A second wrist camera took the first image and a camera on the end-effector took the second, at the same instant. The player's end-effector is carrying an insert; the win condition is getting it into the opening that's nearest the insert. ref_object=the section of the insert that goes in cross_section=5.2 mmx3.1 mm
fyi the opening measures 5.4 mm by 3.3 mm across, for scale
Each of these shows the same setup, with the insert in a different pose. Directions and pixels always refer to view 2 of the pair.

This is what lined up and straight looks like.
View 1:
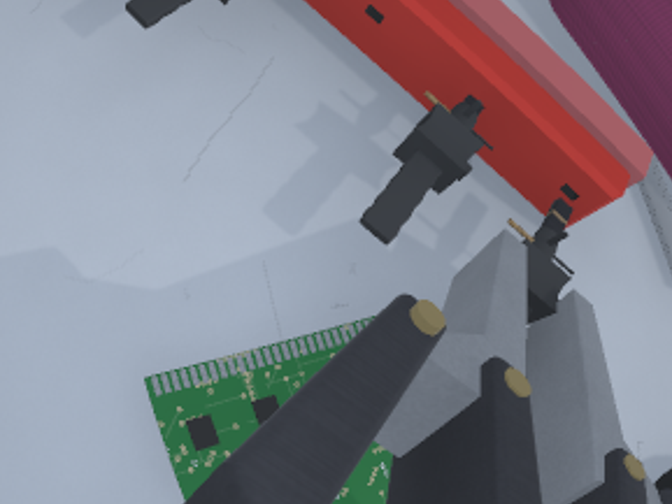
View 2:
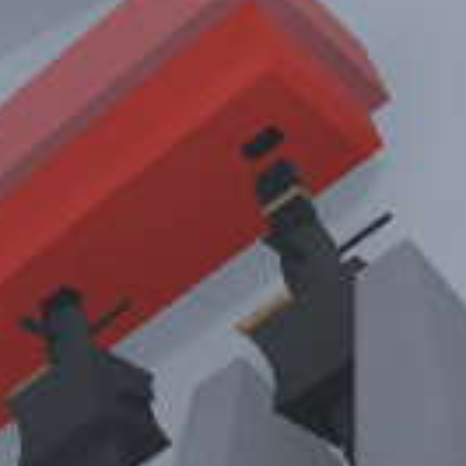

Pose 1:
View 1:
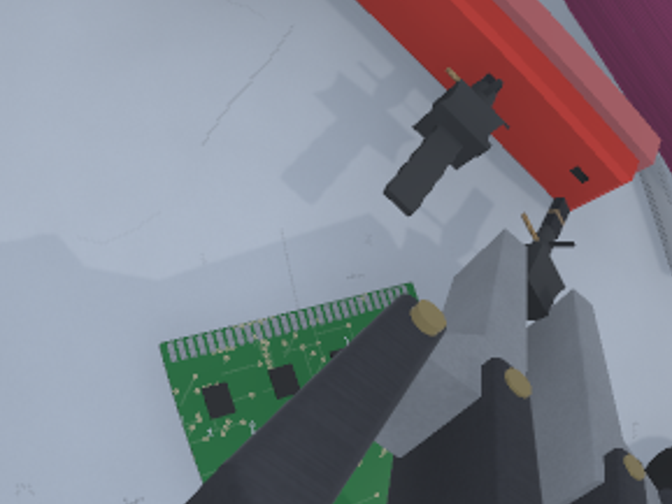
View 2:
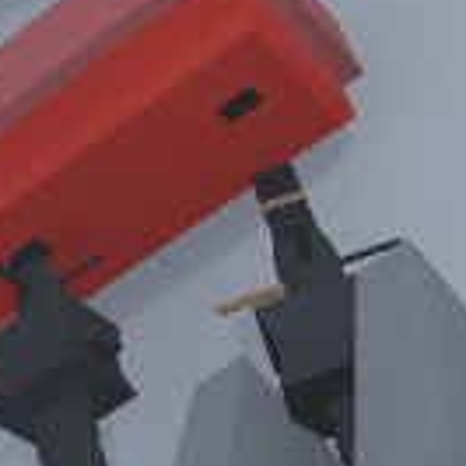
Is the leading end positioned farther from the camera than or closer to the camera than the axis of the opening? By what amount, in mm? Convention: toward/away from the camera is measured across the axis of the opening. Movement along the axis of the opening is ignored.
Farther, 2 mm
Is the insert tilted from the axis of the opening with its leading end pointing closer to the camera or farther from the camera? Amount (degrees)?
0°

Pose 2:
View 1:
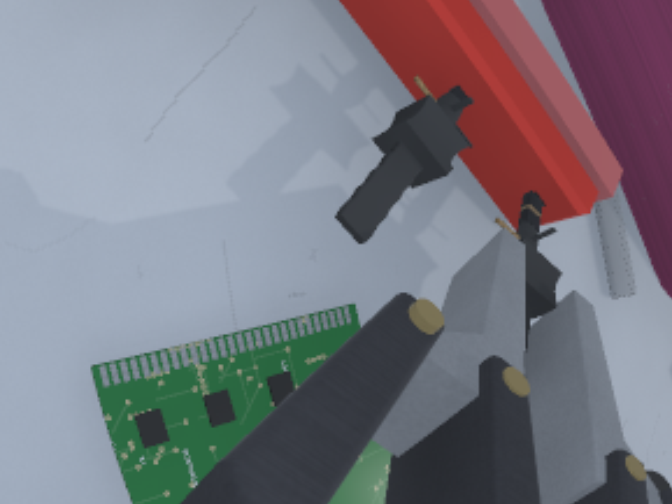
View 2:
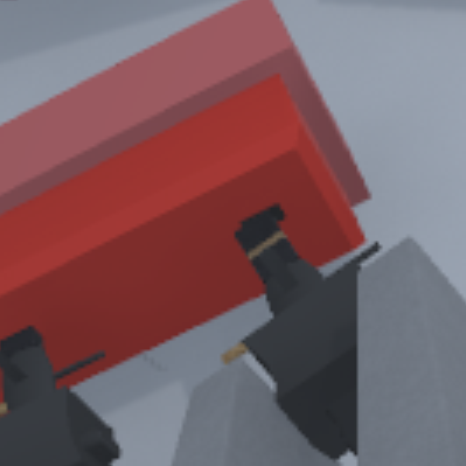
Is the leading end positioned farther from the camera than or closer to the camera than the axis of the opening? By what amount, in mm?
0 mm
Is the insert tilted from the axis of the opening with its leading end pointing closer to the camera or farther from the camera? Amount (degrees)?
Farther, 12°

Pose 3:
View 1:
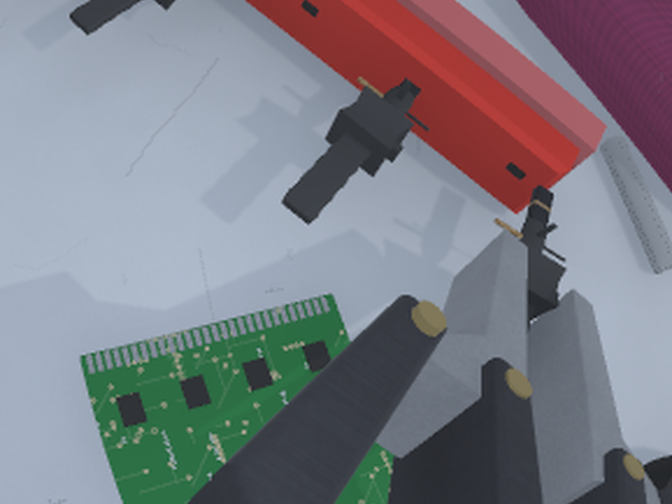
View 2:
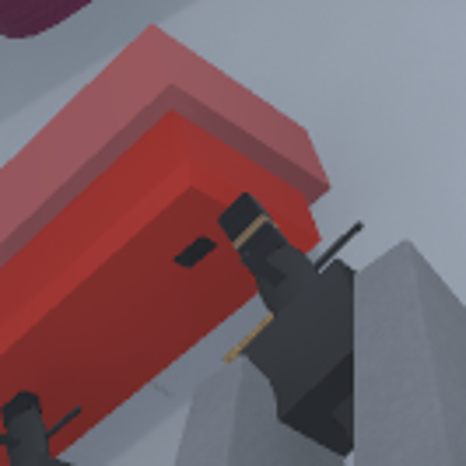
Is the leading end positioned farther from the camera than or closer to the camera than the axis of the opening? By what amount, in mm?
Closer, 6 mm
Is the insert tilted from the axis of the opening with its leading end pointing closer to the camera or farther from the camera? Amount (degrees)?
Farther, 6°

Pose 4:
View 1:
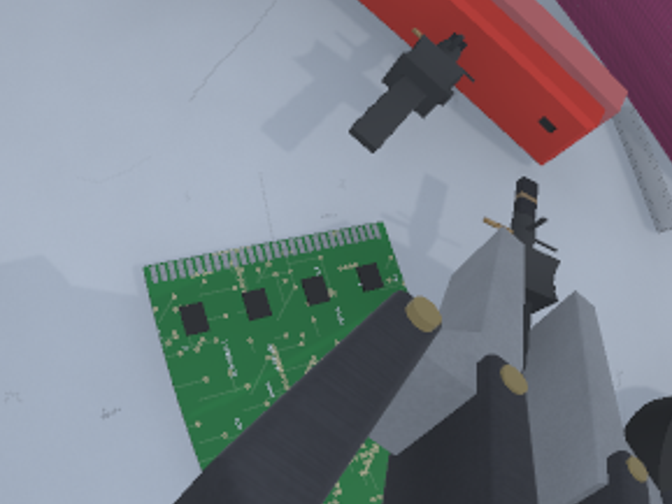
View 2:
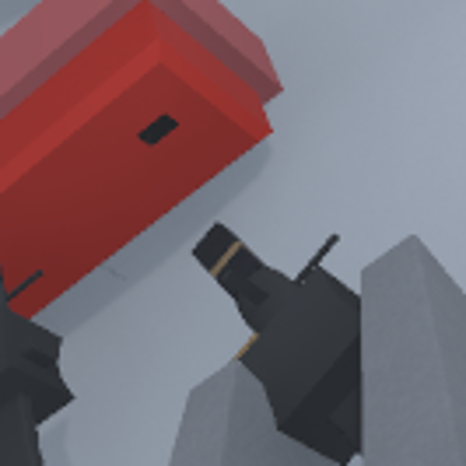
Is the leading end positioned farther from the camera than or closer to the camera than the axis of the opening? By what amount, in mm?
Closer, 3 mm
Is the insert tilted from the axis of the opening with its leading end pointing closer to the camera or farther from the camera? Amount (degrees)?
Farther, 11°

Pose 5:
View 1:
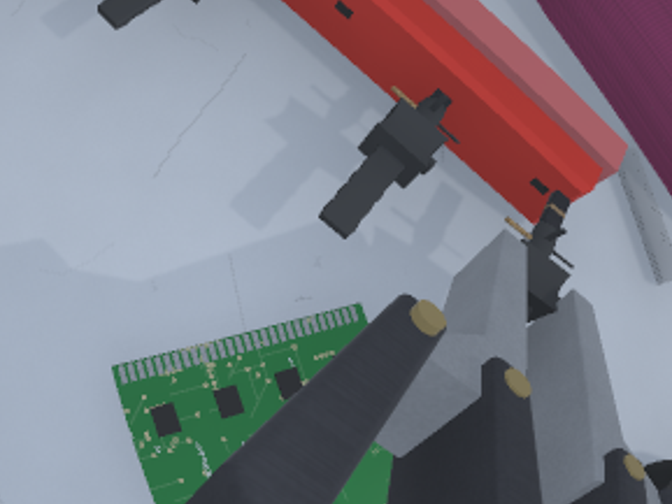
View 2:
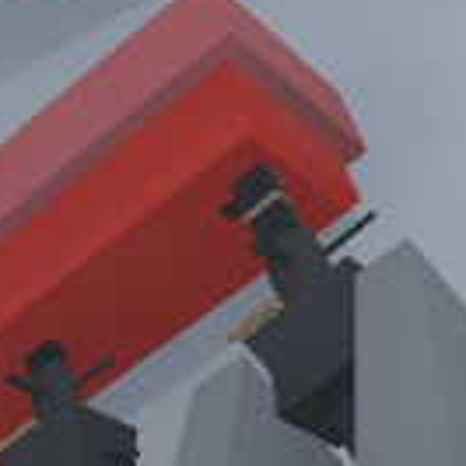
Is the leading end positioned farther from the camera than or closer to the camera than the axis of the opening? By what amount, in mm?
Closer, 7 mm
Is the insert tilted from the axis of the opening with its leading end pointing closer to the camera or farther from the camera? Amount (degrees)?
0°
